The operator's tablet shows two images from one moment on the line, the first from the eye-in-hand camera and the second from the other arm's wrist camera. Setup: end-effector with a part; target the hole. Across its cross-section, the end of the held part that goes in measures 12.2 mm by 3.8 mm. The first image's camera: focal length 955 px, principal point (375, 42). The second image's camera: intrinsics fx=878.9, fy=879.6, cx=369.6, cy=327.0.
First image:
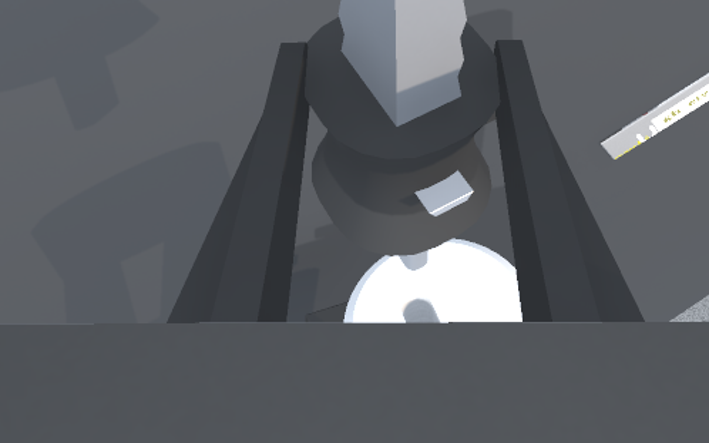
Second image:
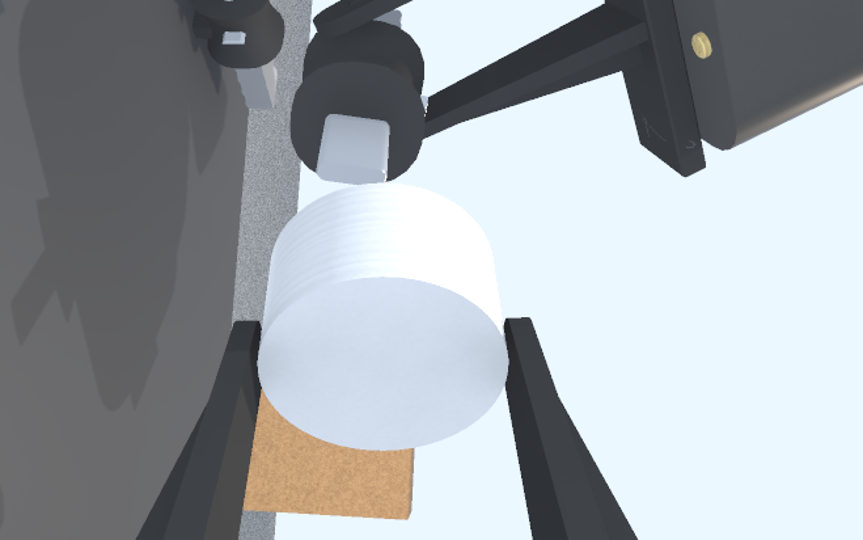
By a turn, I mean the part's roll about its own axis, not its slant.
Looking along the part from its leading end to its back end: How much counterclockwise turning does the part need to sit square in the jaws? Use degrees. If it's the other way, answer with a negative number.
+30

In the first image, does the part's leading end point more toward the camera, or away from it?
Away

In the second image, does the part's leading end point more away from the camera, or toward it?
Toward
